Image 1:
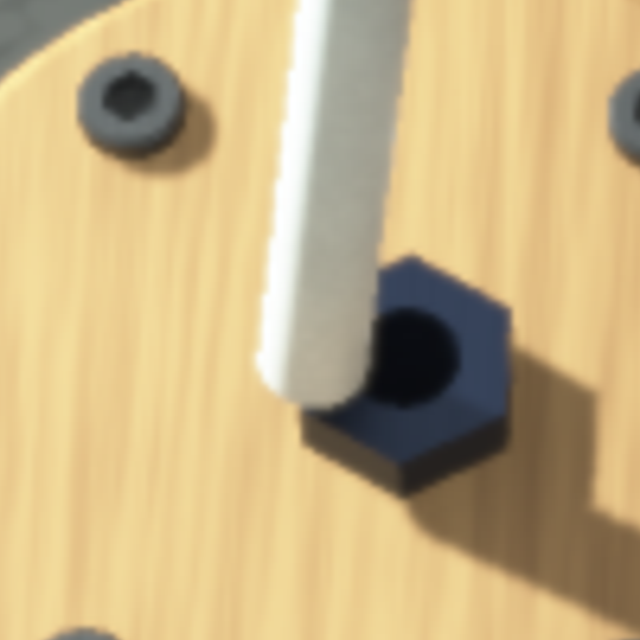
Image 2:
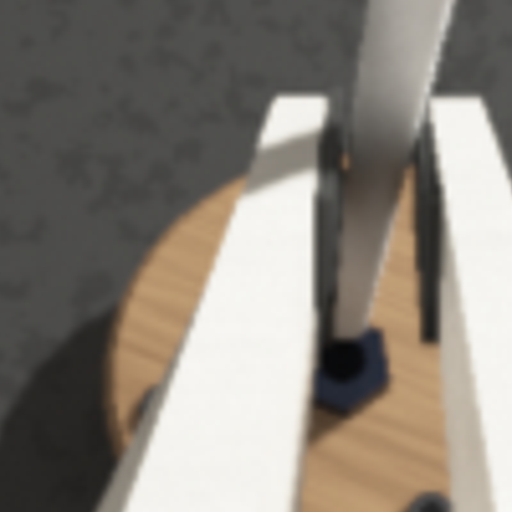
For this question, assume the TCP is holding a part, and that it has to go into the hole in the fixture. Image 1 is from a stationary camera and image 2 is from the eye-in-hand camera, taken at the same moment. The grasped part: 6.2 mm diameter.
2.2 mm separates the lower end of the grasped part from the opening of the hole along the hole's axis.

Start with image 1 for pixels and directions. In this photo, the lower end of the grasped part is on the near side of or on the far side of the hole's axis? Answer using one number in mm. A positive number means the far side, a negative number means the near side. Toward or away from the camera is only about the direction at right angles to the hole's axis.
-1
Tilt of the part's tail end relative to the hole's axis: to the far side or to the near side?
Far side
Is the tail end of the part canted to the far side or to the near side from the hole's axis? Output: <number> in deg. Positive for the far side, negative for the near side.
4.8
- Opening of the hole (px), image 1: [404, 357]
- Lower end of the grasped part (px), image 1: [313, 363]
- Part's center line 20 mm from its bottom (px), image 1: [337, 165]
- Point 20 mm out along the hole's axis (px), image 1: [386, 189]
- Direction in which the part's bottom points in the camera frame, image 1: [-0.13, 0.61, 0.78]
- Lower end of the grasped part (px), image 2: [346, 316]
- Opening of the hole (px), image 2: [342, 359]
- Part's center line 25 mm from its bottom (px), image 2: [356, 263]
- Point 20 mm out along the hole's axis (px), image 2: [342, 299]
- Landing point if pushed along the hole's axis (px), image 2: [346, 322]
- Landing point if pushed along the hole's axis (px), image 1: [315, 380]
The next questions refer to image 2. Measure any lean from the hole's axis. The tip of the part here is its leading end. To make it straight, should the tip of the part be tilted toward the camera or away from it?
The tip should be tilted 8.8° toward the camera.
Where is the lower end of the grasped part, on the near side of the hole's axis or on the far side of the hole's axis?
Far side
